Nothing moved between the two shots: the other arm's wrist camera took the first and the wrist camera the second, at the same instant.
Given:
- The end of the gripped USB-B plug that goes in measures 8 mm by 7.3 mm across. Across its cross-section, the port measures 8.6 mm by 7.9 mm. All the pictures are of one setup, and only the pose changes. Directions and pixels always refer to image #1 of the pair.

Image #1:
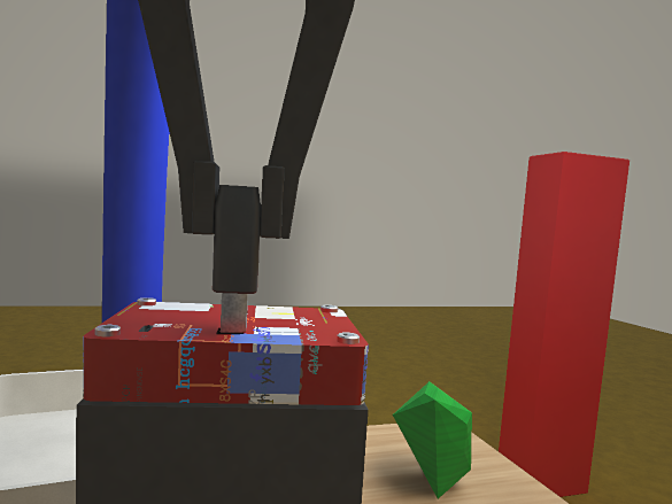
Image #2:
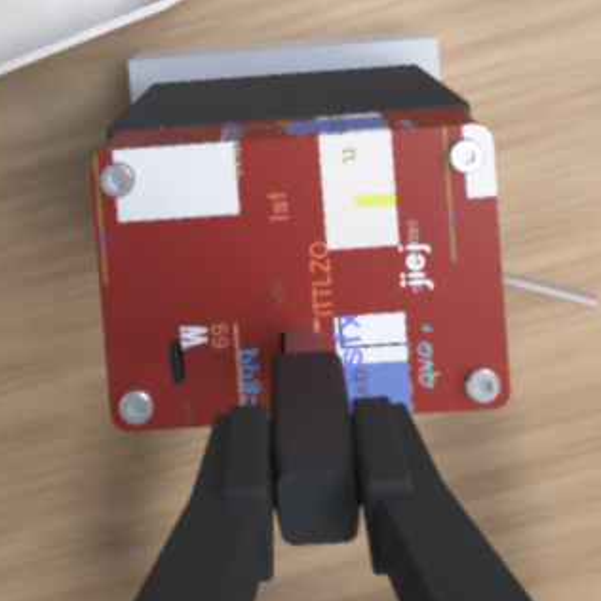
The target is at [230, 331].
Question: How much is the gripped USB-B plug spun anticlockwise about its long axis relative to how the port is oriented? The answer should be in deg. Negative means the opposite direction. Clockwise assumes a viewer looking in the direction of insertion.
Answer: 0.0

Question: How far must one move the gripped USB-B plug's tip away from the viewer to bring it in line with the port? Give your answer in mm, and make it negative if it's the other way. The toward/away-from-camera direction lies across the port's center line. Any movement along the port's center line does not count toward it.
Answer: -0.9

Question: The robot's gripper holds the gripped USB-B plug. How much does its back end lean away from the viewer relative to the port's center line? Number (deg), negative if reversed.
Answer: -0.4
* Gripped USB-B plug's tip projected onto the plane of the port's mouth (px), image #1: [233, 330]

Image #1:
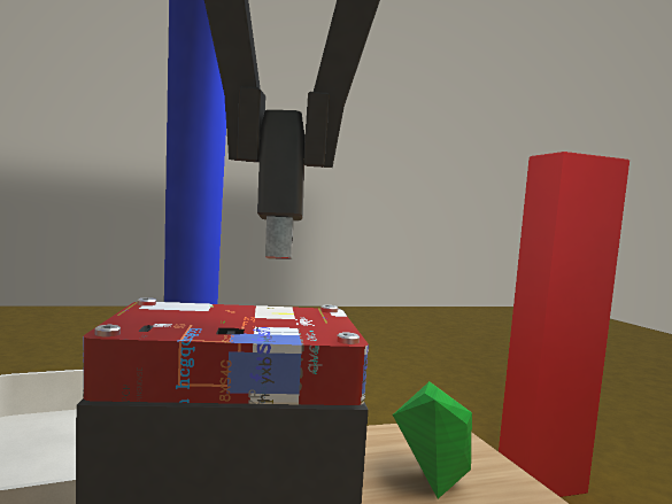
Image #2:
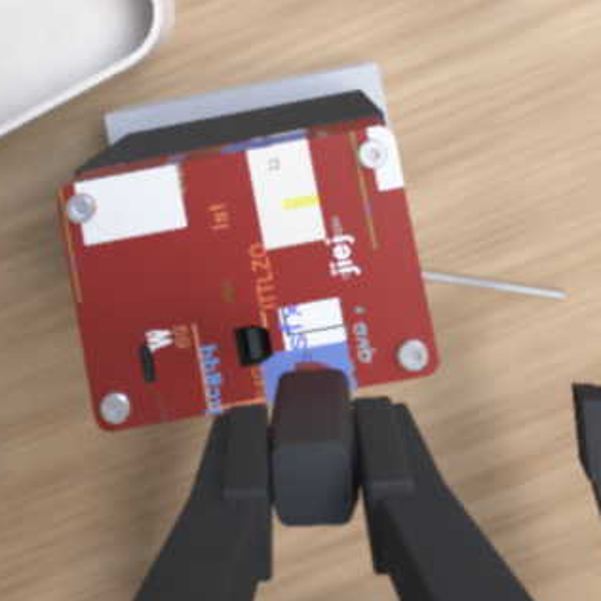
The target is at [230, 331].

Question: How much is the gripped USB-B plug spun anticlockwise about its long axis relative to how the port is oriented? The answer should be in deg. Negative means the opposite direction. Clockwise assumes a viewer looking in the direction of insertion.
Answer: -6.7

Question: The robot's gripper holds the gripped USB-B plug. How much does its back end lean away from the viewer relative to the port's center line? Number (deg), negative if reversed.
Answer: 8.3
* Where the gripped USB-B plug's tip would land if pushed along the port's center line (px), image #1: [275, 332]

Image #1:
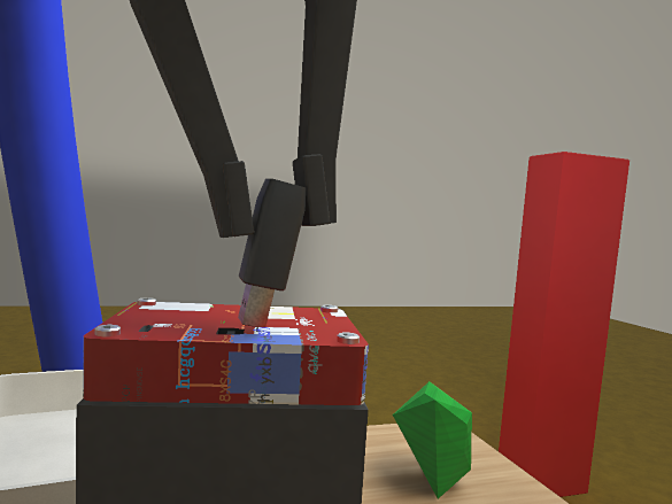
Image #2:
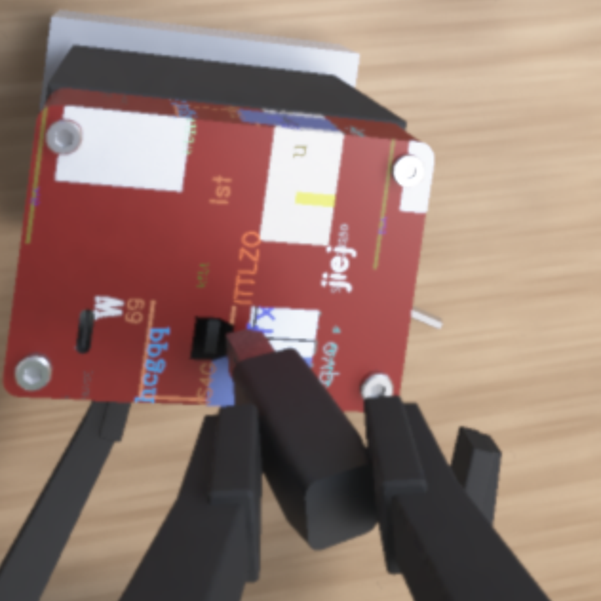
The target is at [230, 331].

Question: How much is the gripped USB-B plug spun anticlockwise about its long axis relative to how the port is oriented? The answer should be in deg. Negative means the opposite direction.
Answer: 12.3
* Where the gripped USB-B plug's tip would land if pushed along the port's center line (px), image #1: [251, 332]

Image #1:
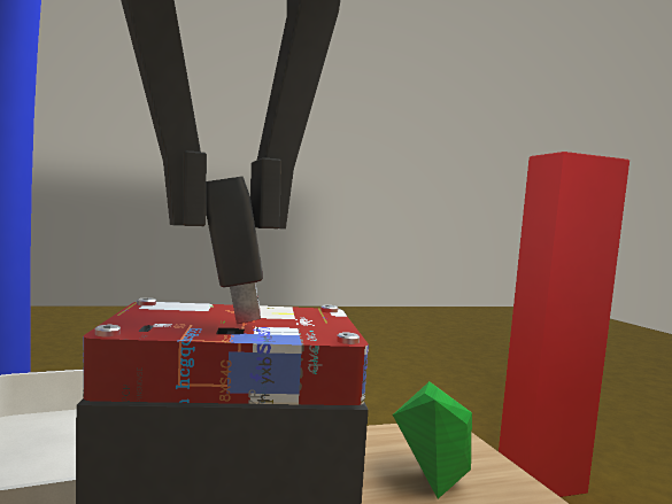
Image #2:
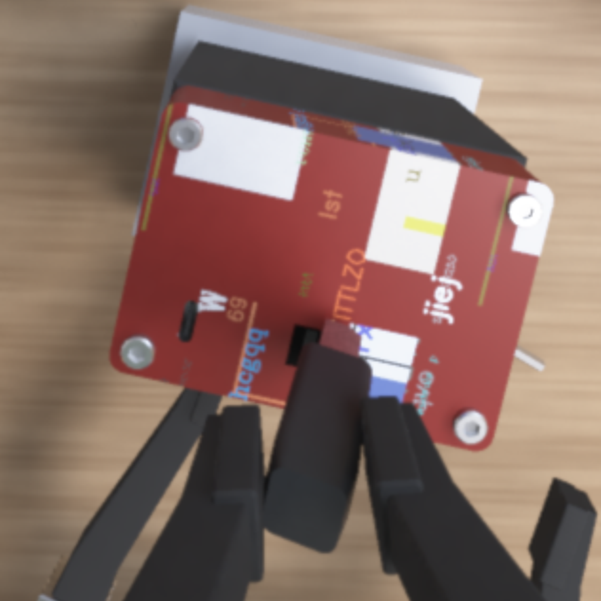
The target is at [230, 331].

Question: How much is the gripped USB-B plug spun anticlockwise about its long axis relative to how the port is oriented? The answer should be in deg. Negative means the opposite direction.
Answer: 0.6

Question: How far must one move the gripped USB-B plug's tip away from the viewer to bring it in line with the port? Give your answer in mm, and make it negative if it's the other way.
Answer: -3.8

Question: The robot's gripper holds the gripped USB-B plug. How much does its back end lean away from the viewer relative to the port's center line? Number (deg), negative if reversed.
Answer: -4.2
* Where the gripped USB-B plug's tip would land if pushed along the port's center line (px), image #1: [248, 328]

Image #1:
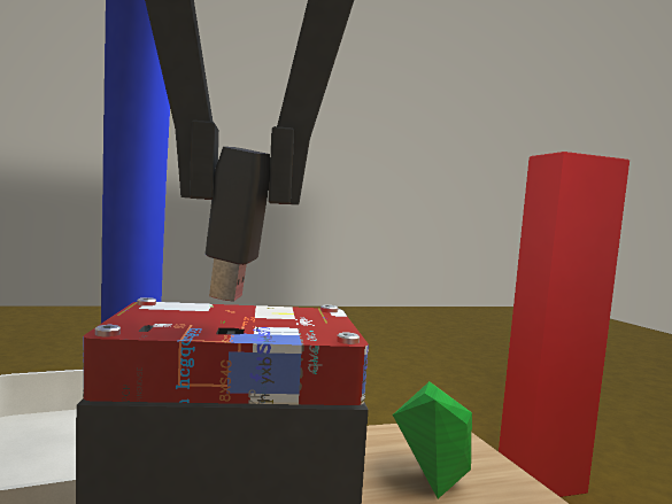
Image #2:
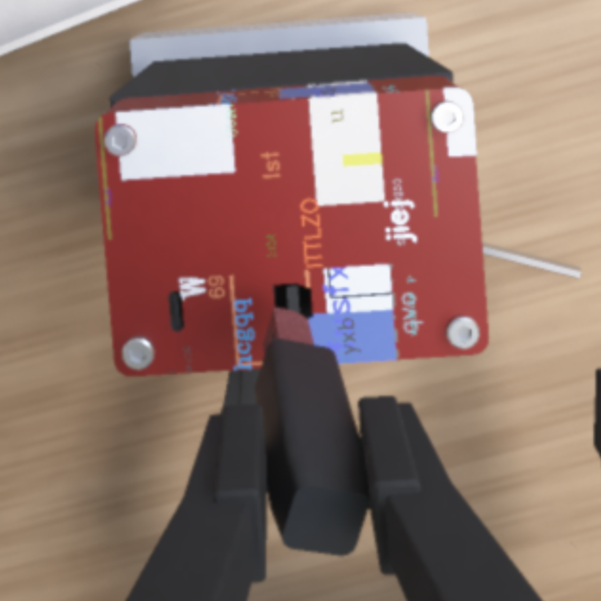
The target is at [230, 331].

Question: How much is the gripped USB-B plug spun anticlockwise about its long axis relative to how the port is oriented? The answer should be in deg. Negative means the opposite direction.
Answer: -19.2

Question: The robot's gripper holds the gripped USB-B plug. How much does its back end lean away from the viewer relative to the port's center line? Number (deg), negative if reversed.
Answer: -10.0
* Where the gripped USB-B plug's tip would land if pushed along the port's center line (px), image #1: [225, 331]

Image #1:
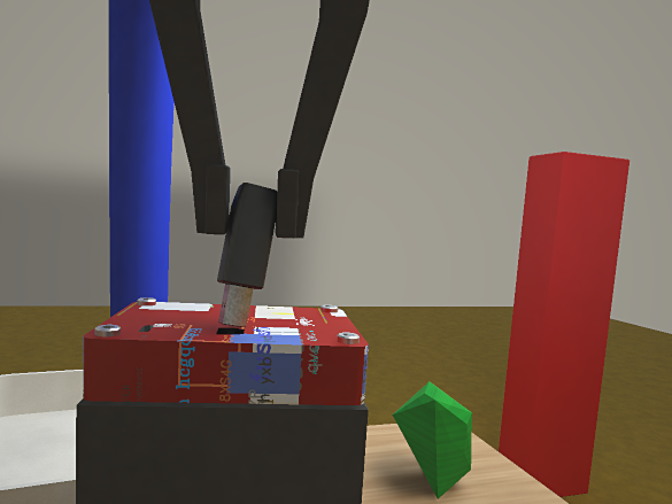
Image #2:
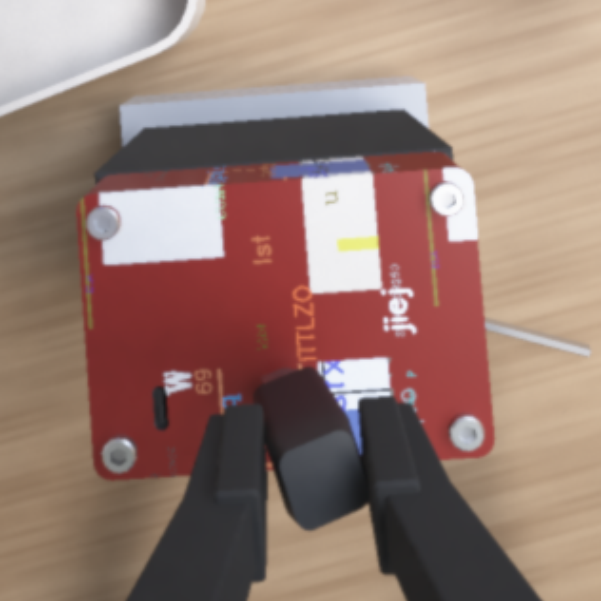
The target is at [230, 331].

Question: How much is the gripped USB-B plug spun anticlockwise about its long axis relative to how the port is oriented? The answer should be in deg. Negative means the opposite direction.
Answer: 14.2

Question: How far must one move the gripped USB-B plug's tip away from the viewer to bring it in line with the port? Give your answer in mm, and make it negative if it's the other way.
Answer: -2.4

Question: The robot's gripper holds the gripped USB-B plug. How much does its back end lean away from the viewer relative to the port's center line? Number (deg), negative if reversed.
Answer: 10.3
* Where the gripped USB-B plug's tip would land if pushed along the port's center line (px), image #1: [232, 329]
